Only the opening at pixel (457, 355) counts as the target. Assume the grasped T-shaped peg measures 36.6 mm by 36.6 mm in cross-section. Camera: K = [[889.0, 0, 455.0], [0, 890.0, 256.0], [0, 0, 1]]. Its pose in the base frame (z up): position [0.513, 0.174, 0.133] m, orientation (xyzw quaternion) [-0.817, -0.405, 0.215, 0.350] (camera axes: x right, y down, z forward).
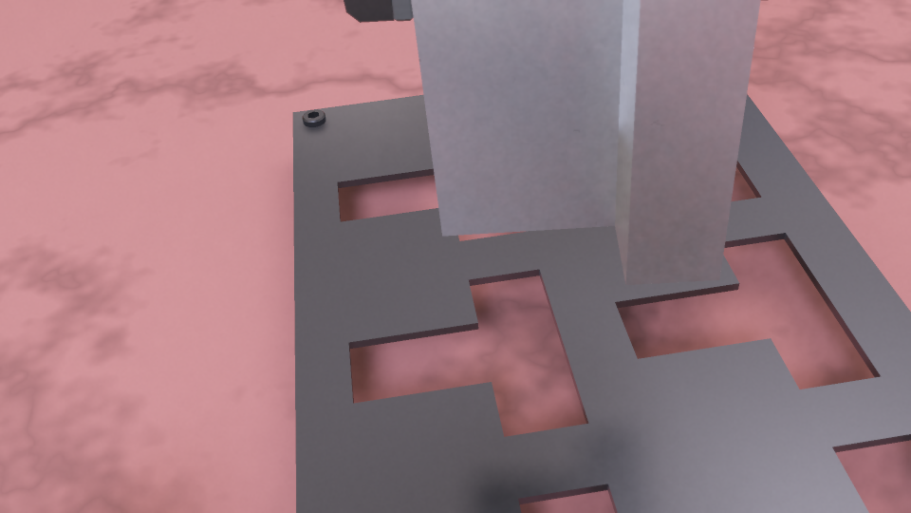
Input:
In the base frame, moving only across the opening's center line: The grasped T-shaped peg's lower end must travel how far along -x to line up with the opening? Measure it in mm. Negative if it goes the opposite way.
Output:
16
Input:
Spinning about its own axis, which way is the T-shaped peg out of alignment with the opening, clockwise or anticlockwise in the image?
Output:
It's out clockwise.
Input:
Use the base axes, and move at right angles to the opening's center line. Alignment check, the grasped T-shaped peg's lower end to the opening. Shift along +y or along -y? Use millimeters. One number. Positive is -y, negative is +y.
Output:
12
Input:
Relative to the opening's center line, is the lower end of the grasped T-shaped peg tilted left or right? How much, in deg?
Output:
1° right
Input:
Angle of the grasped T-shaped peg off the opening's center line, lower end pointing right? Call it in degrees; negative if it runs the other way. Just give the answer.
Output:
1
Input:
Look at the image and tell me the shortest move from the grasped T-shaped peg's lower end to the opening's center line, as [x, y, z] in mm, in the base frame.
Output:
[-15.7, -11.9, 0.0]
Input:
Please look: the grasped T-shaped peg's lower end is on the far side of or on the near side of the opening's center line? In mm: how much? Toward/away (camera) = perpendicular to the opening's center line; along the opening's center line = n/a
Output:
6 mm to the near side
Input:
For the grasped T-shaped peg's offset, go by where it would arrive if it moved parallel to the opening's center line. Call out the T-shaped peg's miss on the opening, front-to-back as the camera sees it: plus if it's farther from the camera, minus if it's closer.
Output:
-6 mm
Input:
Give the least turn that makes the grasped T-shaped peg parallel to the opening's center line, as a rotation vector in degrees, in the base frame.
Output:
[-1, 1, 0]
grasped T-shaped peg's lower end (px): [567, 201]
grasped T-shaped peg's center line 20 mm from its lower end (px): [566, 82]
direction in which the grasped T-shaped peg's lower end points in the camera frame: [0.09, 0.74, 0.66]
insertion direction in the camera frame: [0.07, 0.75, 0.66]
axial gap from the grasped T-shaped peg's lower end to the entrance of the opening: 39 mm
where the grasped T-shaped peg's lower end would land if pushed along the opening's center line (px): [564, 375]
